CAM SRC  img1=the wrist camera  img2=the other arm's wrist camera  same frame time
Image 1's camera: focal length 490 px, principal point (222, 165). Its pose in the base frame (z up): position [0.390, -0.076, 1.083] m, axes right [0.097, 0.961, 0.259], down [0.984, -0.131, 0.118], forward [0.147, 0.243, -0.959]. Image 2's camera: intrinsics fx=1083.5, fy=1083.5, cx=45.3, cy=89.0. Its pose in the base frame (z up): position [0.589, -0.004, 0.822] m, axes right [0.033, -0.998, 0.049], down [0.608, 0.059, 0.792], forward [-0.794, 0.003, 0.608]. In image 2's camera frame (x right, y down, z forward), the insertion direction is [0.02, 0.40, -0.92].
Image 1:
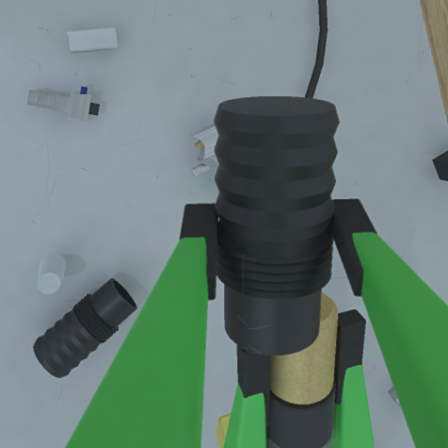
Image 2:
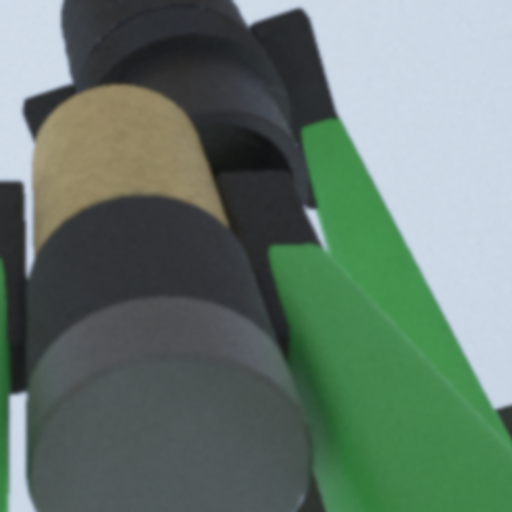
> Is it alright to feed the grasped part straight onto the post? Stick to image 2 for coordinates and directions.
No. Swing the grasped part's back end 5° further from the camera, pivoting on its leading end. Move the grasped part 12.6 mm to the left and 11.6 mm nearer to the camera. Then guide it straight on.
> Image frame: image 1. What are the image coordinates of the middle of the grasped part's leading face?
(271, 325)
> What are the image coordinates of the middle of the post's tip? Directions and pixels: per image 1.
(301, 303)
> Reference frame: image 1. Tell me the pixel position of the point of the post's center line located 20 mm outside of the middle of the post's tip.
(303, 255)
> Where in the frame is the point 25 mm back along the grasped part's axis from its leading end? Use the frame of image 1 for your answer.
(272, 256)
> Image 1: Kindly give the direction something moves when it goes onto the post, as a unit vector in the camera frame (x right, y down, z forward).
[0.03, 0.93, 0.37]
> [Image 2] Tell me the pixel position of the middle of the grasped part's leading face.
(210, 197)
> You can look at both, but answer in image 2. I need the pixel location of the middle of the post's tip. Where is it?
(115, 157)
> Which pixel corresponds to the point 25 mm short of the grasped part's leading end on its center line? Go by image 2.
(181, 117)
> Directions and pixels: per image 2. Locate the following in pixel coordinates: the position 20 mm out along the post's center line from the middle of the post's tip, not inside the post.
(105, 102)
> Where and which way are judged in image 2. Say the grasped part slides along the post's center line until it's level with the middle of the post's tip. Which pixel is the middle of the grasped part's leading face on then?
(212, 202)
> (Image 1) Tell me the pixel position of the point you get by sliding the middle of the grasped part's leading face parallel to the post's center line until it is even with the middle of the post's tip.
(271, 328)
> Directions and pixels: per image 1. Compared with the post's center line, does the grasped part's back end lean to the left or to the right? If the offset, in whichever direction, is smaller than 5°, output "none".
none
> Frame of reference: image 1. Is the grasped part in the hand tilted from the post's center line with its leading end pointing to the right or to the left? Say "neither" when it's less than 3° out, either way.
neither
